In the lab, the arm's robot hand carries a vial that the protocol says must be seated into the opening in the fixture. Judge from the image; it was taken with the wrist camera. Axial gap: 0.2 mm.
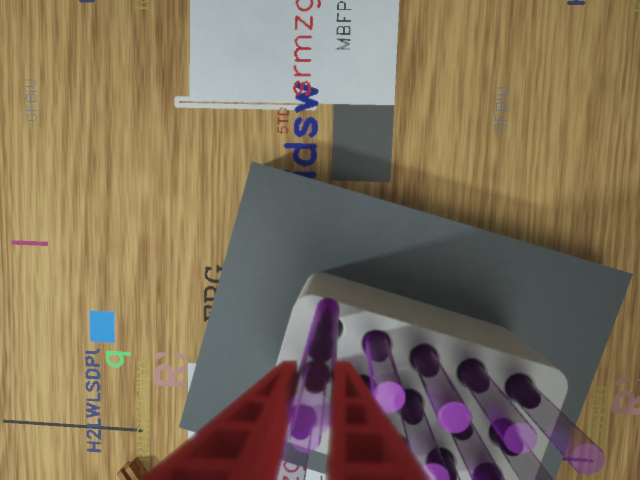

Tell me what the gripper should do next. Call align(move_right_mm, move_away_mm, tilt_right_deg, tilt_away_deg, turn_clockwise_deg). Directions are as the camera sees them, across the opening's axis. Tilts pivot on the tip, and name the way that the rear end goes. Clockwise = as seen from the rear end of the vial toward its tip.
align(1.9, 7.9, 0, 0, 0)

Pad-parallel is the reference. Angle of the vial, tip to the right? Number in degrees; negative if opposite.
0

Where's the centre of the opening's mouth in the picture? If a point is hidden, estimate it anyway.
(330,329)

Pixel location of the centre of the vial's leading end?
(327,308)

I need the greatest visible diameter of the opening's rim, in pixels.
28 px

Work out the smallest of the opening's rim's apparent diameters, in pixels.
27 px

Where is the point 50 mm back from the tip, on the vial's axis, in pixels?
(319,357)

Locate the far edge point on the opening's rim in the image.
(328,342)

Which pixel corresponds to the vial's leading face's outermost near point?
(329,298)

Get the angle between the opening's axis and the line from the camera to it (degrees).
17 degrees

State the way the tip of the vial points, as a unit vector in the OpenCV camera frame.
[0.06, -0.09, 0.99]

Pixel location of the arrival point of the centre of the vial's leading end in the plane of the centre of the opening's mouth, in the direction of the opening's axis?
(327,308)
